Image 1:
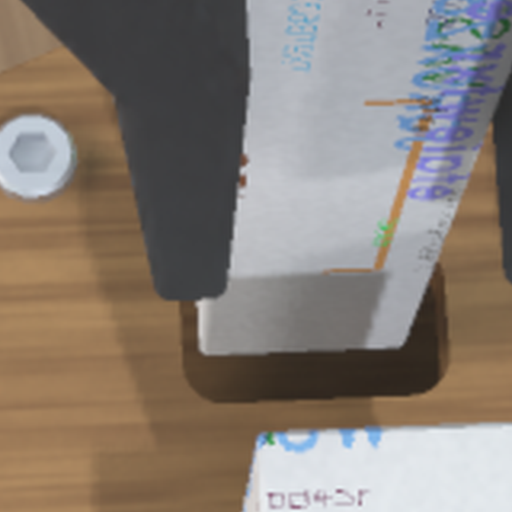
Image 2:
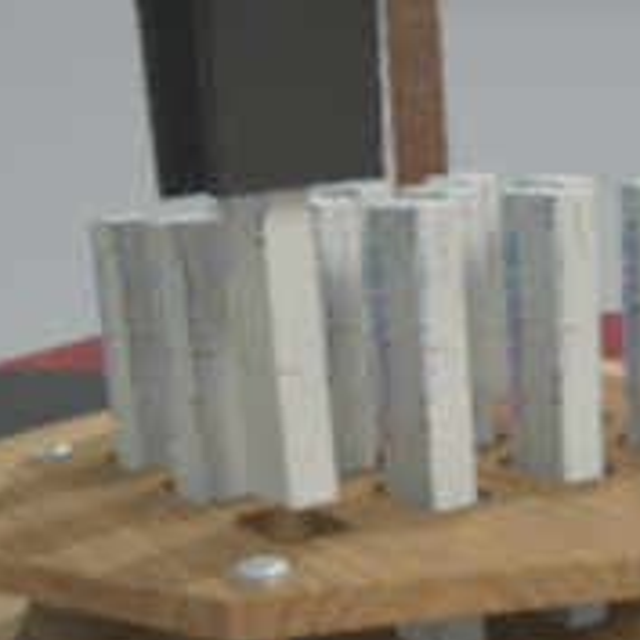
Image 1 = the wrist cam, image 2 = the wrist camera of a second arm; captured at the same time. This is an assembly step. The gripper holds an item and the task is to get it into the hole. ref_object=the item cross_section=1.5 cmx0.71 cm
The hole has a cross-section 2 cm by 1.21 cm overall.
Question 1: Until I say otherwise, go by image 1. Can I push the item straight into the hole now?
Yes. It's lined up and straight, so push it straight in.
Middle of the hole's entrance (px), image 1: [314, 321]
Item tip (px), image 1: [299, 305]
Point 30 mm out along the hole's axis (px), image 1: [349, 180]
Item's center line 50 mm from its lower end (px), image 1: [365, 14]
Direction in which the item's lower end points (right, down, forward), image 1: [-0.04, 0.17, 0.98]
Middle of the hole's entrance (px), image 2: [290, 522]
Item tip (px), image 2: [292, 495]
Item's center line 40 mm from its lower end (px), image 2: [263, 208]
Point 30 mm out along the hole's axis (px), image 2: [269, 311]
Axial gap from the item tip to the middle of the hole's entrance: 4.3 mm
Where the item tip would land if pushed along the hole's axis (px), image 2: [295, 524]
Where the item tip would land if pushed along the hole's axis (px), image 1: [296, 322]
